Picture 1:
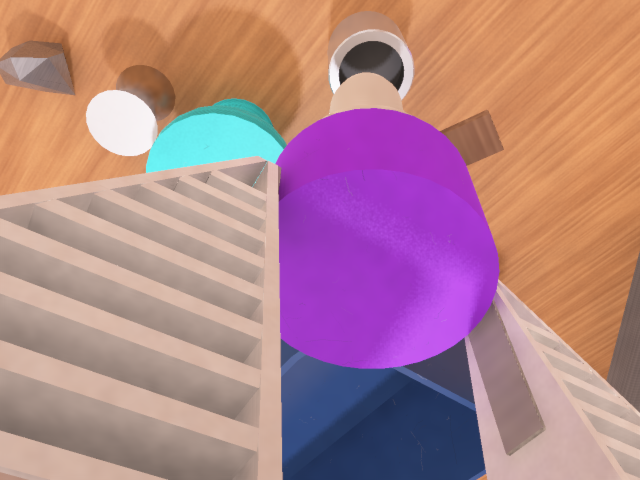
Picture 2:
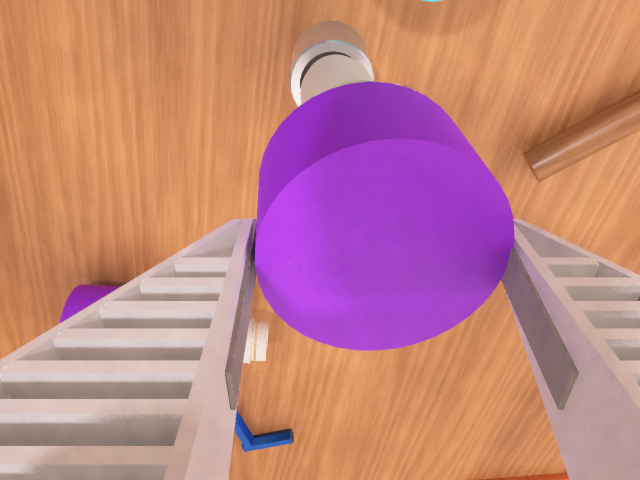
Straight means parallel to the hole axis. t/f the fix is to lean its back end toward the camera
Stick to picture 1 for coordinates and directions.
false
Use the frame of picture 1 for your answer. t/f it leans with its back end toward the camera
true
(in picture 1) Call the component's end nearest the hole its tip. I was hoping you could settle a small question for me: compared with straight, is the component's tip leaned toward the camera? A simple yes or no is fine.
No
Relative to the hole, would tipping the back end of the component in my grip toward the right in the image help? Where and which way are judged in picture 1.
Yes
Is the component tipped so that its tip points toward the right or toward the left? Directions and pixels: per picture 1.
Its tip points toward the right.
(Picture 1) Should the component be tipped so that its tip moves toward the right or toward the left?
Its tip should move toward the left.
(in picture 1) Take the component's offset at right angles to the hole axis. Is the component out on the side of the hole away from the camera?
Yes
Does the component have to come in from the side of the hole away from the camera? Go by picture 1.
Yes
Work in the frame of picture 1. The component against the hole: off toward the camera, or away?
away
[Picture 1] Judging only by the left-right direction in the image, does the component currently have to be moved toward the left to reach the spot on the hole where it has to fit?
No
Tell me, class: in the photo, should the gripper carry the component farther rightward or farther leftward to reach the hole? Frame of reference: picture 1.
It should carry it farther rightward.
